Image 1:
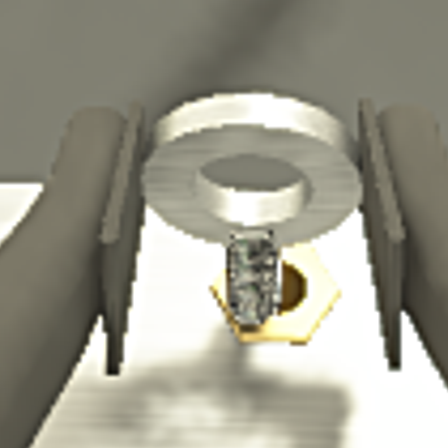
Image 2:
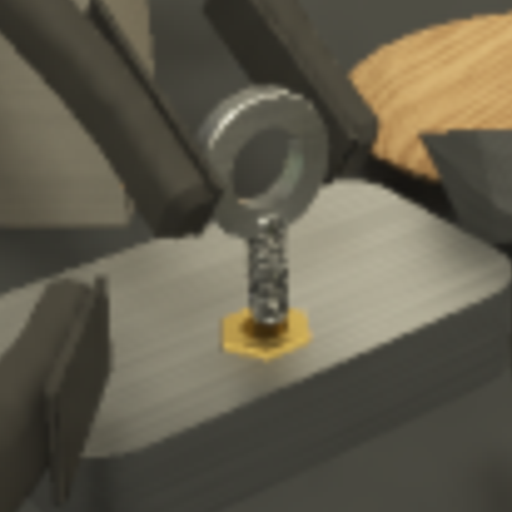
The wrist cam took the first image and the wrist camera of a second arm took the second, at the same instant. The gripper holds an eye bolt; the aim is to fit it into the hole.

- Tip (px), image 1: (253, 302)
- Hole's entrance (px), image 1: (275, 287)
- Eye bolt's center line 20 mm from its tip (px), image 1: (252, 198)
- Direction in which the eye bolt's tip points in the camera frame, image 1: [0.00, 0.63, 0.78]
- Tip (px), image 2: (269, 314)
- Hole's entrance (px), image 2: (264, 326)
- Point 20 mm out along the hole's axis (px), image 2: (255, 203)
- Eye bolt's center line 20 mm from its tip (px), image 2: (262, 191)
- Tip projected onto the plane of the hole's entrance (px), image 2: (270, 315)
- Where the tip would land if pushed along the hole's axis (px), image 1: (253, 303)

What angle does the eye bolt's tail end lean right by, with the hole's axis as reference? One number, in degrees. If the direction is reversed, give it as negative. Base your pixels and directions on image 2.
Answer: 0

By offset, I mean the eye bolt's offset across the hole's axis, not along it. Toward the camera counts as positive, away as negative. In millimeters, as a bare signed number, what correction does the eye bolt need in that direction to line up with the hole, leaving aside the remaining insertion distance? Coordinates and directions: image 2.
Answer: 3.0

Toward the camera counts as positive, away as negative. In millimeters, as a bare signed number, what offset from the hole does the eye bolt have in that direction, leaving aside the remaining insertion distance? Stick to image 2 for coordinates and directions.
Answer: -3.0

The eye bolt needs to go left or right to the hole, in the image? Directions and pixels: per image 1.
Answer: Right
